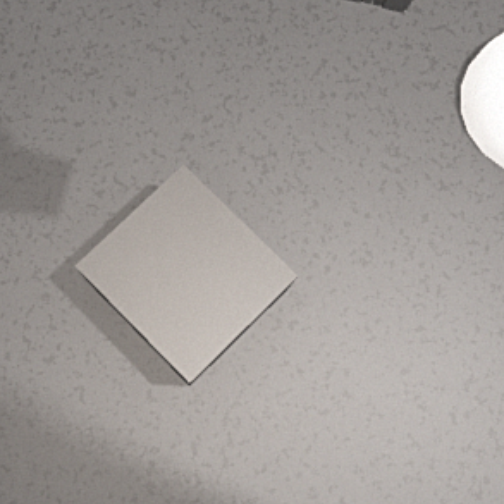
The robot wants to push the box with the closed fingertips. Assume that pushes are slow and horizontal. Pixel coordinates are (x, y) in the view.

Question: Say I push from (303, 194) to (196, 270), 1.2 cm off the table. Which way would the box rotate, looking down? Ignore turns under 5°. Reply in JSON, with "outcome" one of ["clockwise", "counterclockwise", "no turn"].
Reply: {"outcome": "no turn"}
